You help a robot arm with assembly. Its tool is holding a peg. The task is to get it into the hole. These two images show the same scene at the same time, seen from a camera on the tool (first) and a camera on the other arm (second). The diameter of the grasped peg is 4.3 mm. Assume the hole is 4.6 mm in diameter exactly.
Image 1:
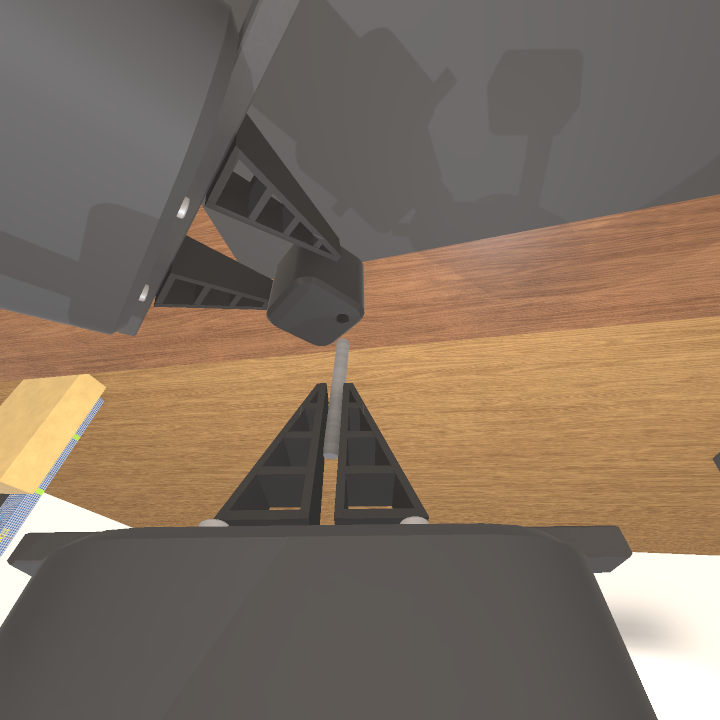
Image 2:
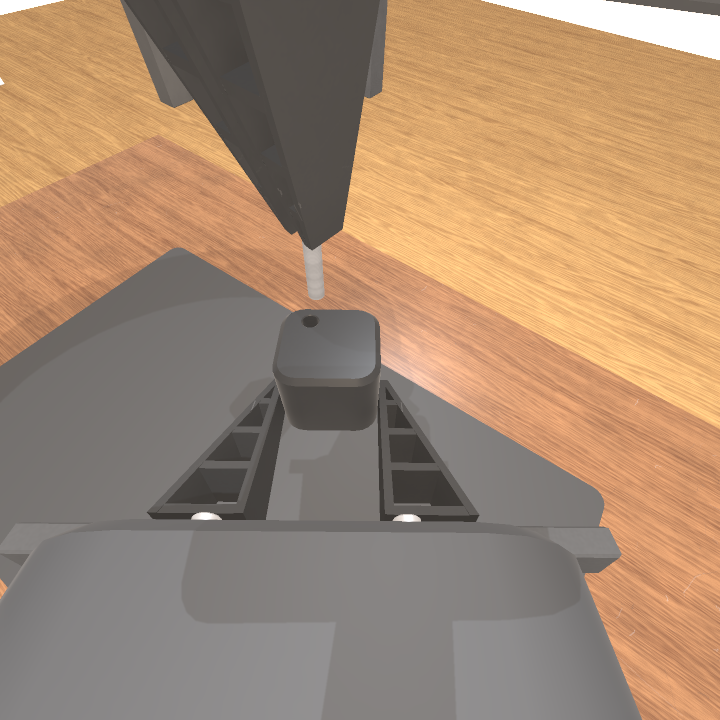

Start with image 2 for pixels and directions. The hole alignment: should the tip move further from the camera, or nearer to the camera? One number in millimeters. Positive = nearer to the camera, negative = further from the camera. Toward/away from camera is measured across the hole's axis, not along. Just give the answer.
2
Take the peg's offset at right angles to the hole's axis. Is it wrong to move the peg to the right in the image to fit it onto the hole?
Yes
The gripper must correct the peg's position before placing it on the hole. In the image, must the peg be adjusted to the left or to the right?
To the left
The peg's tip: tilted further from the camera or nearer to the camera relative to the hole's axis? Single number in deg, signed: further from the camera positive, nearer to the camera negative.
3
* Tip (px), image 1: (343, 342)
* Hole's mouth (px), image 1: (342, 319)
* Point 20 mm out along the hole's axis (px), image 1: (340, 367)
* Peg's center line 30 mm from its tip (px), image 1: (334, 423)
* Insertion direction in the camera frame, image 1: [-0.01, -0.82, 0.58]
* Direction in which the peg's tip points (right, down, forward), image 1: [0.05, -0.81, 0.59]
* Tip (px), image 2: (316, 294)
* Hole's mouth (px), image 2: (310, 321)
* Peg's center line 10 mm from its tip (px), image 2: (313, 263)
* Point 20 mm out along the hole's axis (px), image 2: (301, 259)
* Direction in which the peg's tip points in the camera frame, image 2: [-0.05, 0.57, 0.82]
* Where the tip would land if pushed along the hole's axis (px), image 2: (319, 315)
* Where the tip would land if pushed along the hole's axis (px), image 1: (343, 325)
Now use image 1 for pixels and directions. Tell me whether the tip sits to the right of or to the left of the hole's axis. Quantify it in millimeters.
Right, 1 mm
